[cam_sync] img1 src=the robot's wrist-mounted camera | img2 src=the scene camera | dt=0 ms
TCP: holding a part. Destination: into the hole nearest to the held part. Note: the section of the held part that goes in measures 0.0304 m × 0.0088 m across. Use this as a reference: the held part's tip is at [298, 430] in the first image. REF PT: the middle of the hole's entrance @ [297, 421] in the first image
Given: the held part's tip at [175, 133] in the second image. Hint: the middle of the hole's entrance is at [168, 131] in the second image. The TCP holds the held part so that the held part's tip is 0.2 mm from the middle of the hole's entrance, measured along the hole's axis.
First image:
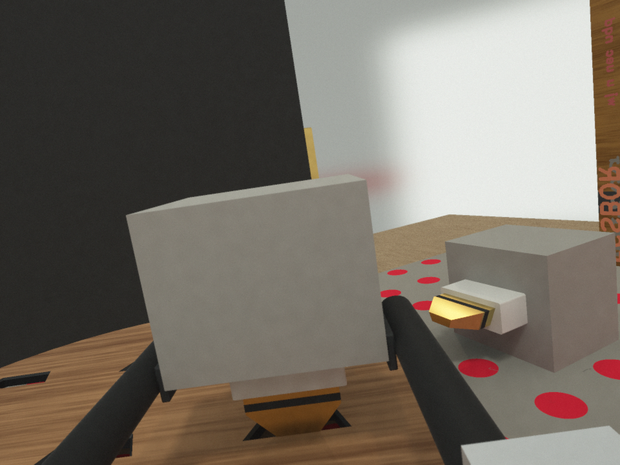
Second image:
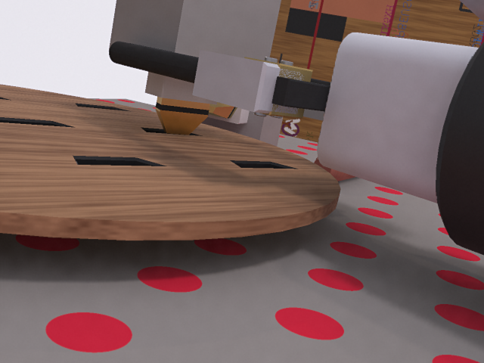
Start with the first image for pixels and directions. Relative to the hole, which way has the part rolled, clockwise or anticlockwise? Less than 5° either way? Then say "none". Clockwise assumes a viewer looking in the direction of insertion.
none

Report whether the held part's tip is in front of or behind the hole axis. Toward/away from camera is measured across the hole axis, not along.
in front

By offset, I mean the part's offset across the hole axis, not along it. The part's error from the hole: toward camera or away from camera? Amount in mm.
Toward camera, 5 mm.
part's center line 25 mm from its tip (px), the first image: [287, 359]
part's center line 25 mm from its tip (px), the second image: [184, 83]
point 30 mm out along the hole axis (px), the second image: [178, 72]
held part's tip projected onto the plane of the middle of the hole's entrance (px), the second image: [175, 133]
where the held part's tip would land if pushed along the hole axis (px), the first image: [298, 430]

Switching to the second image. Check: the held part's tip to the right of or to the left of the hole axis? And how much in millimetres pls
4 mm right

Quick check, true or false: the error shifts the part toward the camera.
True

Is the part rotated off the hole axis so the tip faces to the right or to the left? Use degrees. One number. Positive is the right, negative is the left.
0
